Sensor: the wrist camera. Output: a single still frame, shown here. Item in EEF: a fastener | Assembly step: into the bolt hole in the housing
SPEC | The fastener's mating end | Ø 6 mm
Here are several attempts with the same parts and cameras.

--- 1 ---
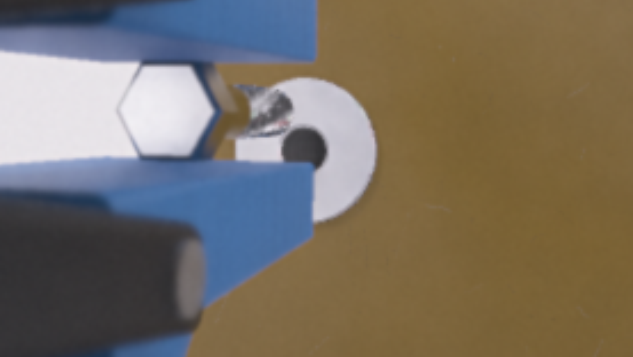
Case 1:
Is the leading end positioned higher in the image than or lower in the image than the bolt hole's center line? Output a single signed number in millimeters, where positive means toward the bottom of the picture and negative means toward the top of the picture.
-4.9
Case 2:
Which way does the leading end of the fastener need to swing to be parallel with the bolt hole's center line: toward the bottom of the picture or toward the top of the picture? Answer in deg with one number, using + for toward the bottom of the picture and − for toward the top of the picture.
1.7
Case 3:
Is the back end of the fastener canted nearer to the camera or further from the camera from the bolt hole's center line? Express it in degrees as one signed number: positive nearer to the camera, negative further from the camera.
1.0
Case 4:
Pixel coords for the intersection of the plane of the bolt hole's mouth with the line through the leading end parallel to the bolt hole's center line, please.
(332, 119)
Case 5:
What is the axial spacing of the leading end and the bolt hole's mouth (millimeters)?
29.5 mm

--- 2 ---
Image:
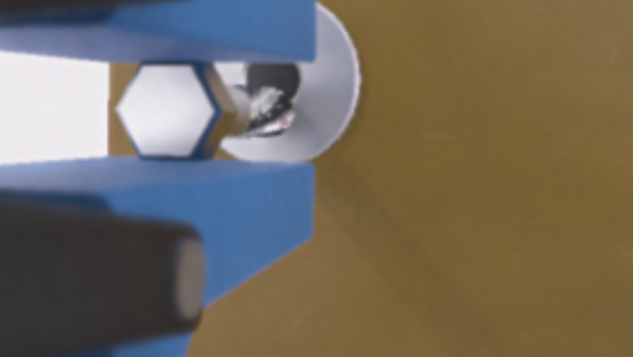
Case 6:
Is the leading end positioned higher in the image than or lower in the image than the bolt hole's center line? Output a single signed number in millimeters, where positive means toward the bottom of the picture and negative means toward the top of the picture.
3.9
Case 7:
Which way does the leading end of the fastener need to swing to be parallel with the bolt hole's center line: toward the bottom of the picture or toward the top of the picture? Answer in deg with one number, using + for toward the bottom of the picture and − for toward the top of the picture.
-0.3
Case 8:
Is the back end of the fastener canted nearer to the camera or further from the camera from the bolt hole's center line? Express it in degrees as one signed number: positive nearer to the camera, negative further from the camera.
0.3
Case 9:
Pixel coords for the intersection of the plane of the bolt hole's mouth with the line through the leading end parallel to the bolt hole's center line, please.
(272, 112)
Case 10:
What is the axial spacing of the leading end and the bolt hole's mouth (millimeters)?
0.7 mm

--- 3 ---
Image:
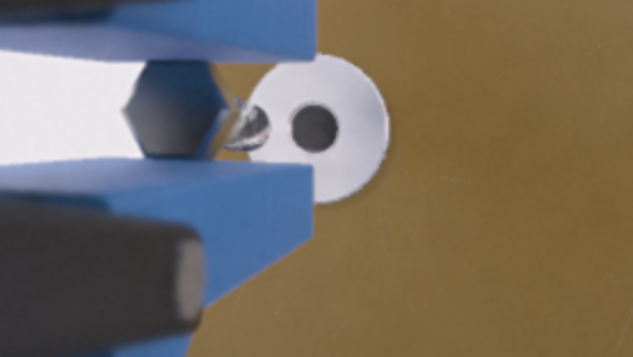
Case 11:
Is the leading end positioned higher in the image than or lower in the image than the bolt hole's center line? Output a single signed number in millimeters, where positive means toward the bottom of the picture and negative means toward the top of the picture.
-0.6
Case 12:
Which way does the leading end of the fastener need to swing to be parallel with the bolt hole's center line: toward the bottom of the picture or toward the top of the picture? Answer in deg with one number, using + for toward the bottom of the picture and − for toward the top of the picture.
-3.3
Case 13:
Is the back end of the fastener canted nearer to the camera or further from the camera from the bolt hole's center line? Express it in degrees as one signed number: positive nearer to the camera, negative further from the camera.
7.0
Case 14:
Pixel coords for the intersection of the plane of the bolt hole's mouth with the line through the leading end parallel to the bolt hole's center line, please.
(304, 125)
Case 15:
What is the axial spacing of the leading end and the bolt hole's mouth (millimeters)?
25.5 mm

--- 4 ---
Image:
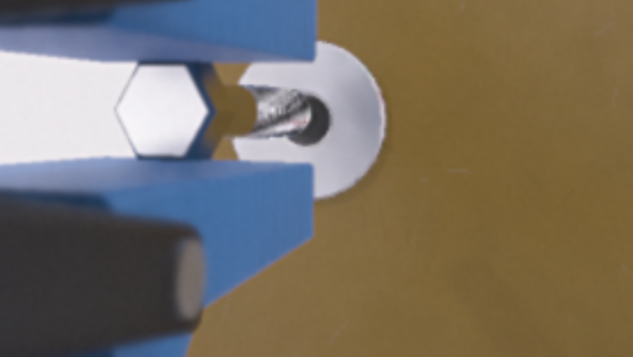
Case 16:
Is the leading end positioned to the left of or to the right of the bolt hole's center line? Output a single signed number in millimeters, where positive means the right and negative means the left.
2.1
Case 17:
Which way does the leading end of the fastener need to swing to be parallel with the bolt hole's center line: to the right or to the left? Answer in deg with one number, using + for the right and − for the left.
-4.6
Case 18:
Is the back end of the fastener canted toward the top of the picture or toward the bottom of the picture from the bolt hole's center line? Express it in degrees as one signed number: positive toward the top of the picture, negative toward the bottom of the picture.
0.1
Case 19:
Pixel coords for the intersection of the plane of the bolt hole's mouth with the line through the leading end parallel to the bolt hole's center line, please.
(319, 112)
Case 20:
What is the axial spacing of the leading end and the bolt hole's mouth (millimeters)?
14.9 mm

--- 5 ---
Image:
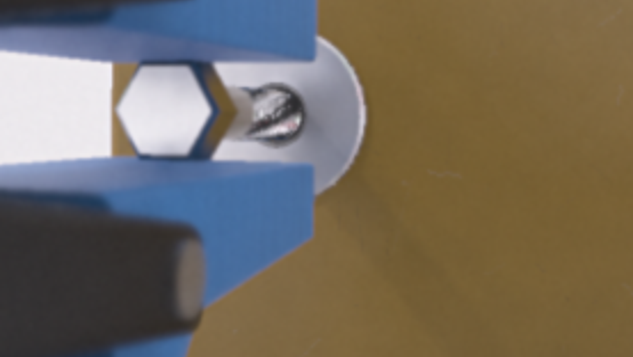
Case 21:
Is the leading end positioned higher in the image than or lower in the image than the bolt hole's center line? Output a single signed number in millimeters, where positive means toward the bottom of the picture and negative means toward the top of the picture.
0.0
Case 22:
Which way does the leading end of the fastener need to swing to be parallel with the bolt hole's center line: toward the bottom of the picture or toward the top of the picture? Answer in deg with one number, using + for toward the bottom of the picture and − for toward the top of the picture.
-0.7
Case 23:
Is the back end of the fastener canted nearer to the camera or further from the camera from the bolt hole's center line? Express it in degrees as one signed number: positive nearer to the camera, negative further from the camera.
-1.9
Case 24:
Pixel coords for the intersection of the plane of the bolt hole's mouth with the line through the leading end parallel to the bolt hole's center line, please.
(278, 115)
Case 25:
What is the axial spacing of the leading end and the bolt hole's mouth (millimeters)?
0.2 mm

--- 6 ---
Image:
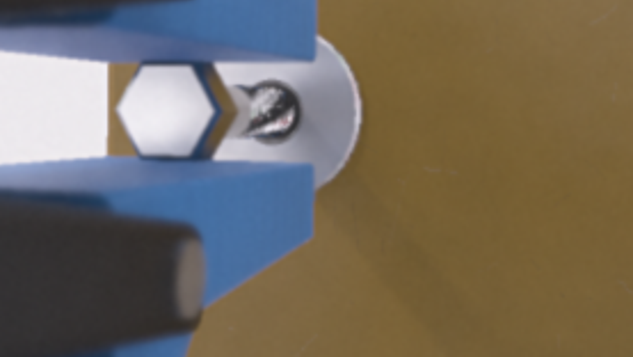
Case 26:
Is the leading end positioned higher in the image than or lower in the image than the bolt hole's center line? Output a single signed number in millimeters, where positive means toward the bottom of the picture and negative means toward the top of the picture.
0.0
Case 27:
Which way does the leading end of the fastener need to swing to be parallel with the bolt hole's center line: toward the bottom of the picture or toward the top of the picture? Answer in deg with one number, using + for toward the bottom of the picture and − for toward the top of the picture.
0.0
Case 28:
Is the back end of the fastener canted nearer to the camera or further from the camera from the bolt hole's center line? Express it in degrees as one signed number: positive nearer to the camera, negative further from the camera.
0.0
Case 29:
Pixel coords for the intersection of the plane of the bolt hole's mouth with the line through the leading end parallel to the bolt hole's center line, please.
(271, 112)
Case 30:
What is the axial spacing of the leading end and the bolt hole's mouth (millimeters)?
0.2 mm

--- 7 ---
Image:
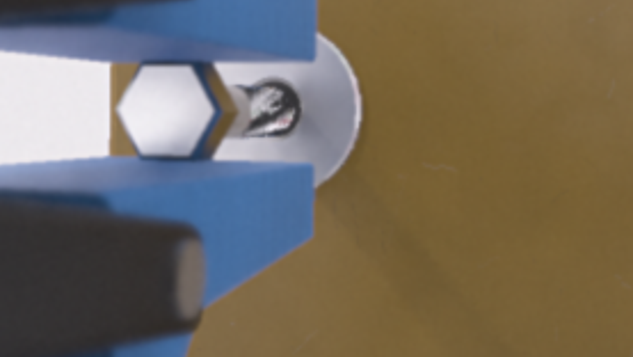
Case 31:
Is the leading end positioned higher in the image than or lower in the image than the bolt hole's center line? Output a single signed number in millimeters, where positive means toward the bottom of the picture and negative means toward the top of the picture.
0.3
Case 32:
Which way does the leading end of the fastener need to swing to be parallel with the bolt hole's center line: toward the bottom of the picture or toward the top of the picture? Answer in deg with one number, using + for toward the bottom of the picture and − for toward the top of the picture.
0.0
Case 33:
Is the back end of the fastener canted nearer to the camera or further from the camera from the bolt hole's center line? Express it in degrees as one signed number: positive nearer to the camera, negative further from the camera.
0.0
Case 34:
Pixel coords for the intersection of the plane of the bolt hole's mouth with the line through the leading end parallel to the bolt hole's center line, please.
(274, 112)
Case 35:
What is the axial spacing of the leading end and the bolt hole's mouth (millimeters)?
1.6 mm

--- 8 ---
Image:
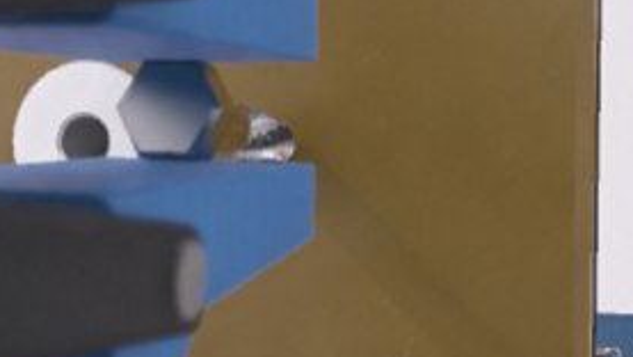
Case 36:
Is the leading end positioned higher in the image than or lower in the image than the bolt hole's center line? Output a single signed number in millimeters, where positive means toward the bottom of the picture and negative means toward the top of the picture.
1.6
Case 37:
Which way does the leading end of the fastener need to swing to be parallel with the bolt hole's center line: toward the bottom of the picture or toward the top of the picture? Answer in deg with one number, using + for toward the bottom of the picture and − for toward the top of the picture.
-7.1
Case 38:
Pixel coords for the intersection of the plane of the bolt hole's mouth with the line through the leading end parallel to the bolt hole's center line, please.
(274, 143)
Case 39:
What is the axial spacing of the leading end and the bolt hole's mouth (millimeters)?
1.4 mm
